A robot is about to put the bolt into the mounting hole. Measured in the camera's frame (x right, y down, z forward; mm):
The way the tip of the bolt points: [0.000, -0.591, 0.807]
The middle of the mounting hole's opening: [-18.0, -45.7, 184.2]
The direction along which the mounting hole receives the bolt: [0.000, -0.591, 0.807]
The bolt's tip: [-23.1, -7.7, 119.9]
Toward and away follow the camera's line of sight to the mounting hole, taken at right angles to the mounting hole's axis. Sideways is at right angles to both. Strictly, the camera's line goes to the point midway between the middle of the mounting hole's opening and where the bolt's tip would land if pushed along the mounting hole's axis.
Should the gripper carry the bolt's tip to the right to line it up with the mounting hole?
yes

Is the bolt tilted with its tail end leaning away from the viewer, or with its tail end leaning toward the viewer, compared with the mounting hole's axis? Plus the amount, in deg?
0 deg

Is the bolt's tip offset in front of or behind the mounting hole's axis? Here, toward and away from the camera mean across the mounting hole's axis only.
in front
